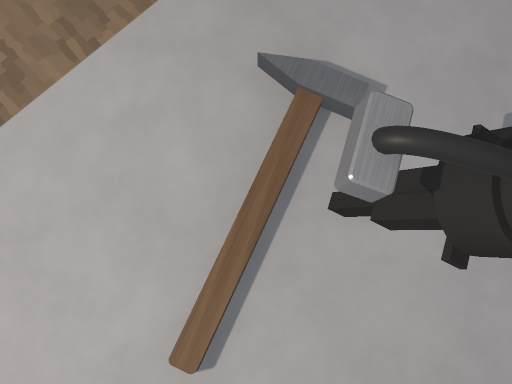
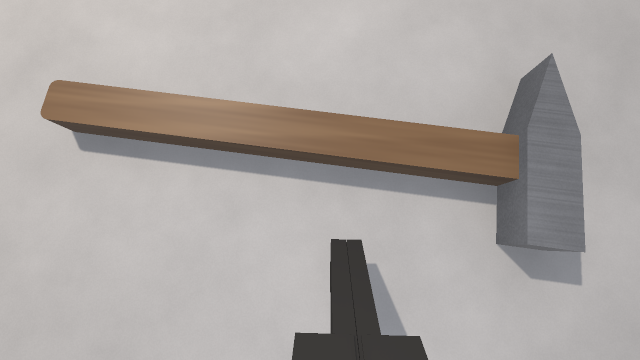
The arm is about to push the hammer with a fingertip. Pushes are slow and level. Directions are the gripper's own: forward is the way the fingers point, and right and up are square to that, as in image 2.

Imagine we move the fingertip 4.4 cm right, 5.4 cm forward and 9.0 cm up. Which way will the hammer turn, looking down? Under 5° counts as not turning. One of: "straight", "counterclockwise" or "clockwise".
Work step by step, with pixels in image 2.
The push goes from (345, 255) to (427, 59).
In image 2, it goes mostly up.
The center of mass is at (497, 164).
The push's line passes left of the center of mass.
Pushing up, left of the center of mass, turns it clockwise.
Answer: clockwise

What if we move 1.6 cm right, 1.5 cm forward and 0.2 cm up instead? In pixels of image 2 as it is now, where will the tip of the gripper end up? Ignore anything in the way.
(373, 237)

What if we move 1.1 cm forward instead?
(344, 243)
